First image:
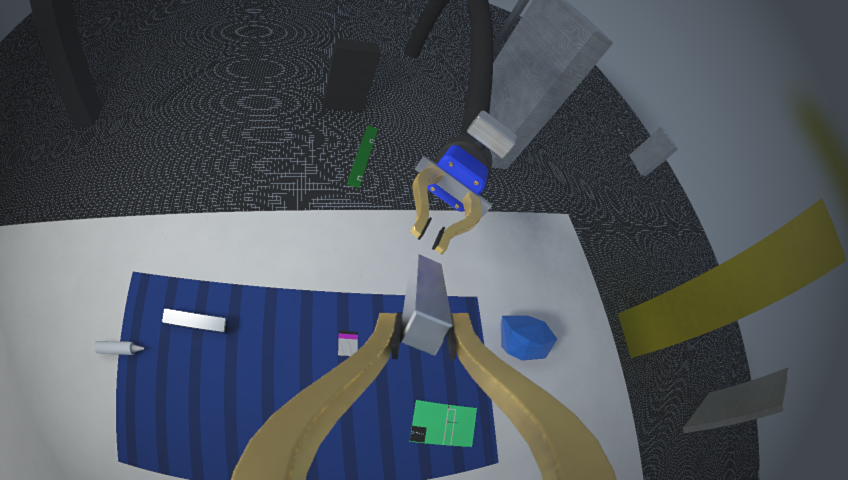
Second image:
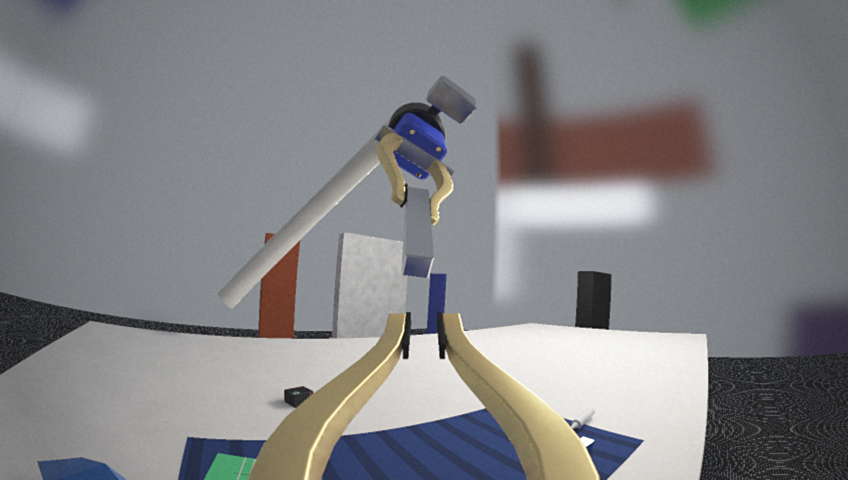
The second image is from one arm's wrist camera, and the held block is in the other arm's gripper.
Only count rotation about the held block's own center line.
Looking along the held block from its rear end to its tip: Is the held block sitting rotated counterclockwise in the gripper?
No

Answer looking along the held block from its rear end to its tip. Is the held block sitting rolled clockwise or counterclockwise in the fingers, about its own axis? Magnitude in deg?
Clockwise, 25 deg

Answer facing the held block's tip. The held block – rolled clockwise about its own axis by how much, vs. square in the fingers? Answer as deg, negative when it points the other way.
-25

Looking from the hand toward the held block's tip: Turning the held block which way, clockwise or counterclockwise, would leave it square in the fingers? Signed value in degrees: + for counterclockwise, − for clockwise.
25
